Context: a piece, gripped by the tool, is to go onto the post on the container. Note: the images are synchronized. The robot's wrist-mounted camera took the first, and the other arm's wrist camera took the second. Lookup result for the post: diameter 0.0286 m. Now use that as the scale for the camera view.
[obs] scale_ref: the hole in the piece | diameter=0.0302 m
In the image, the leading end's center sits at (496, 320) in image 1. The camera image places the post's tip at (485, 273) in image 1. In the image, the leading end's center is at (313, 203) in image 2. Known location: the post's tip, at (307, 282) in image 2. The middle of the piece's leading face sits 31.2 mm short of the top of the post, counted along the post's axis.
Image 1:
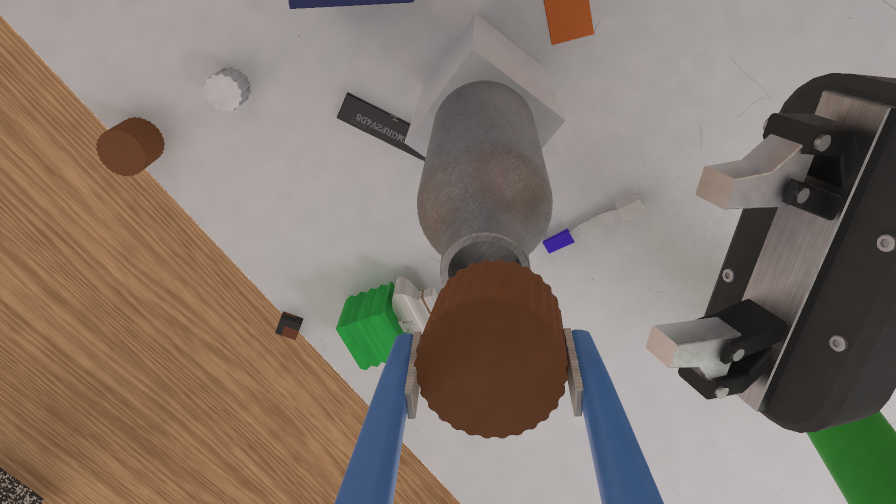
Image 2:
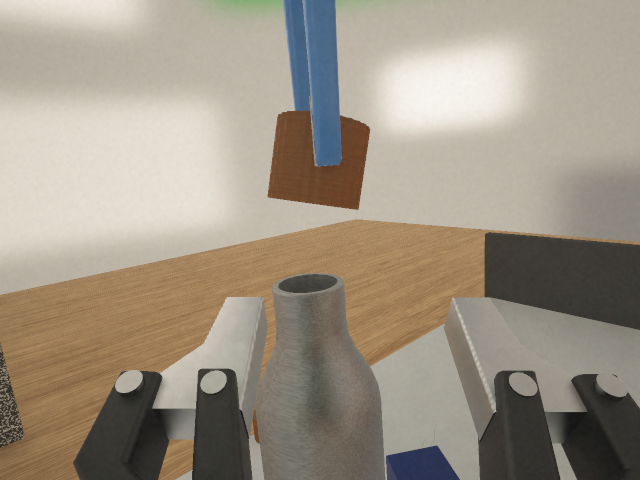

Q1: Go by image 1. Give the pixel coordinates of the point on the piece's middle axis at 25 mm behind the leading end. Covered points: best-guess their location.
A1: (491, 362)
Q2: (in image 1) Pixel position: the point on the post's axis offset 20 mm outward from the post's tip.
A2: (485, 309)
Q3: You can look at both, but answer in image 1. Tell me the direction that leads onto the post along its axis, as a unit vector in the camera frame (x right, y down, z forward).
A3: [0.04, -0.49, 0.87]
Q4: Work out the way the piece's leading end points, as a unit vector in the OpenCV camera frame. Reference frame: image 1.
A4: [0.12, -0.28, 0.95]
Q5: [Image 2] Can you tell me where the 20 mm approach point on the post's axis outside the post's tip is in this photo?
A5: (303, 233)
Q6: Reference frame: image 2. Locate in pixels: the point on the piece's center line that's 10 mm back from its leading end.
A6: (316, 176)
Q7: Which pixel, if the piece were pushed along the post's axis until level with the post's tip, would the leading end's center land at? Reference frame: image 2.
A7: (319, 283)
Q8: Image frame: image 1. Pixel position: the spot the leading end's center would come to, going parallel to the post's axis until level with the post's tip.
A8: (494, 261)
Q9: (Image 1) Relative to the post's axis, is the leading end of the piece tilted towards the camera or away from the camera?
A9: away
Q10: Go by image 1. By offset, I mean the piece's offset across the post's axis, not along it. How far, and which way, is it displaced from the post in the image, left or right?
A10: 3.1 mm right
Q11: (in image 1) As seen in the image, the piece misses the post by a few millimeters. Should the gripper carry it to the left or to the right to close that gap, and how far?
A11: To the left, 3.1 mm
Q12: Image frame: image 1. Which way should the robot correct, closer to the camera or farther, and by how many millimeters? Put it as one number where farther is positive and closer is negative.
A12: +4.3 mm
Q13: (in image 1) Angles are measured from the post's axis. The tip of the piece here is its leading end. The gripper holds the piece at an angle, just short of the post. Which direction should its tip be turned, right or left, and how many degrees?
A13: Left, 4 degrees
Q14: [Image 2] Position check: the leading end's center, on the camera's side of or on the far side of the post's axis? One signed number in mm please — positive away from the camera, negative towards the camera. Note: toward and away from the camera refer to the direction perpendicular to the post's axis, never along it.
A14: -2.5
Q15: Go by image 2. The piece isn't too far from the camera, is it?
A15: No, it isn't.
